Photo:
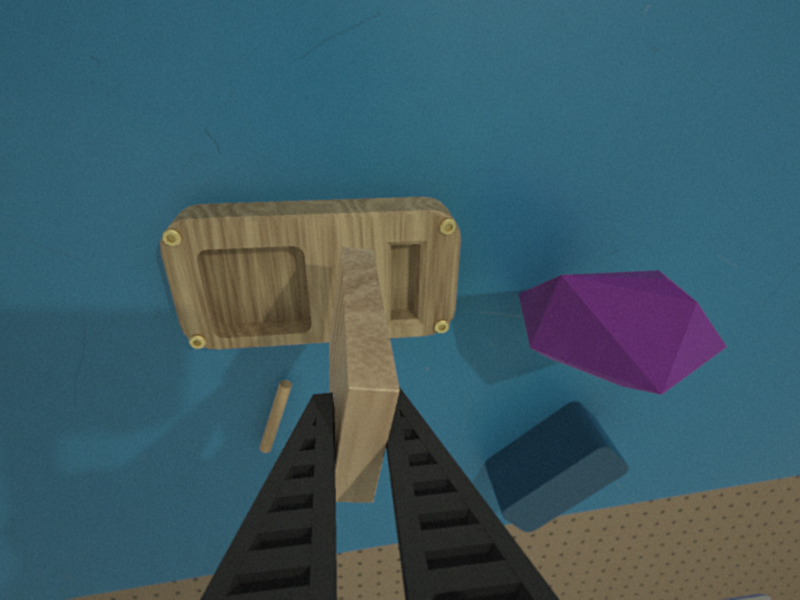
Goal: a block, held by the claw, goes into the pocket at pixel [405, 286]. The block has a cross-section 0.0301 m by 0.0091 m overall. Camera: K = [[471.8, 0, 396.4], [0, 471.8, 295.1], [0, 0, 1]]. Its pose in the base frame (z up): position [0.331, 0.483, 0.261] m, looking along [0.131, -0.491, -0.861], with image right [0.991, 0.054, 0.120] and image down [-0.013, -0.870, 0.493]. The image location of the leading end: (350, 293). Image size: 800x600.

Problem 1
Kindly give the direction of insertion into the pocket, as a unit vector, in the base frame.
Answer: [0.00, 0.00, -1.00]
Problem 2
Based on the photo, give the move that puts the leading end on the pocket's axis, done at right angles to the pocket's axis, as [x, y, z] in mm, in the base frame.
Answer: [21.4, -12.6, 0.0]
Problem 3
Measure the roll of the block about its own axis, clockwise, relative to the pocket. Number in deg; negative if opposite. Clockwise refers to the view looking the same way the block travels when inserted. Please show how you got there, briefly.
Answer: Across its leading end, its midline runs from (335, 292) to (365, 294)
Matched to the pocket, that would run from (335, 294) to (365, 292)
So it's rolled about 10° clockwise
Answer: 10
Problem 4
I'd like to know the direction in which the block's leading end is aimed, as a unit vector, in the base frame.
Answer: [0.00, 0.00, -1.00]
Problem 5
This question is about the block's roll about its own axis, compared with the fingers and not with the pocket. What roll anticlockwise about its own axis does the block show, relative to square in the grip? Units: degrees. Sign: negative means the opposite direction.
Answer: -11
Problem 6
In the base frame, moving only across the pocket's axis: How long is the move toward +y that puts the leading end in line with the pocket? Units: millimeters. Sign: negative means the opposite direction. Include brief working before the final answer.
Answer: Move to the right ≈ 18.4 mm, along [0.98, 0.20, 0.00]
Move further from the camera ≈ 16.6 mm, along [0.20, -0.98, 0.00]
y: 18.4 × 0.2 + 16.6 × -0.98 = -12.6 mm
Answer: -12.6
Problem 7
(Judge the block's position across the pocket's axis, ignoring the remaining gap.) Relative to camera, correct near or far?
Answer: Far
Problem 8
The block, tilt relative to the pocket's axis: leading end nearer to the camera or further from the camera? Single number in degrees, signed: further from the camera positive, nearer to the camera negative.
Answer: 0
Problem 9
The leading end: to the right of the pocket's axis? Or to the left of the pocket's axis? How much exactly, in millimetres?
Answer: left, 18.4 mm
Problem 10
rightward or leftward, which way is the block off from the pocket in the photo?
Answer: leftward
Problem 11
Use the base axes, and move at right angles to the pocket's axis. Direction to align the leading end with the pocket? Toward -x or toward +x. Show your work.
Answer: Move to the right ≈ 18.4 mm, along [0.98, 0.20, 0.00]
Move further from the camera ≈ 16.6 mm, along [0.20, -0.98, 0.00]
x: 18.4 × 0.98 + 16.6 × 0.2 = 21.4 mm
Answer: +x
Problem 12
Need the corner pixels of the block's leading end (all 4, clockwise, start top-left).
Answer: (341, 245), (373, 249), (358, 336), (329, 333)
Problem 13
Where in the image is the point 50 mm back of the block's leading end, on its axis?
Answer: (358, 410)
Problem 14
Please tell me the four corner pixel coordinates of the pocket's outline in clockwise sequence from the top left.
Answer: (391, 247), (421, 246), (418, 321), (391, 323)
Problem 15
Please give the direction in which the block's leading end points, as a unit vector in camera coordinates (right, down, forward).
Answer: [-0.12, -0.49, 0.86]
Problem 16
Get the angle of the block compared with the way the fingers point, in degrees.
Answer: 1°
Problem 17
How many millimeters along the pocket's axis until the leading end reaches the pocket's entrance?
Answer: 27.4 mm
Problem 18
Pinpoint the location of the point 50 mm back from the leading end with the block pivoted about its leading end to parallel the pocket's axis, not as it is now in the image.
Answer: (358, 410)
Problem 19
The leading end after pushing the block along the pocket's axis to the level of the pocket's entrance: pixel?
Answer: (347, 255)
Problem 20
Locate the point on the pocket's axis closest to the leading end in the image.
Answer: (417, 327)
